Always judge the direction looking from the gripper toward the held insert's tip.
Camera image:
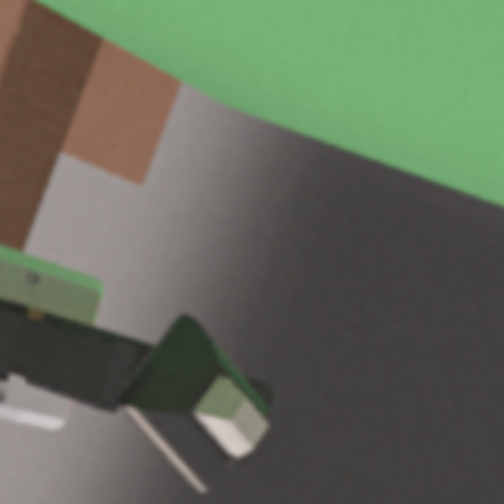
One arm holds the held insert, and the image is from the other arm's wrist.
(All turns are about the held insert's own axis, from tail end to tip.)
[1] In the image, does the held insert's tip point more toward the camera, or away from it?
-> Toward

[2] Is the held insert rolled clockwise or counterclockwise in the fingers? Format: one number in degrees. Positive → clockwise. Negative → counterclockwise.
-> -26

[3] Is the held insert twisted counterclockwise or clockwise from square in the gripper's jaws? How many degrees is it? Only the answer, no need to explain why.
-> 26 degrees counterclockwise
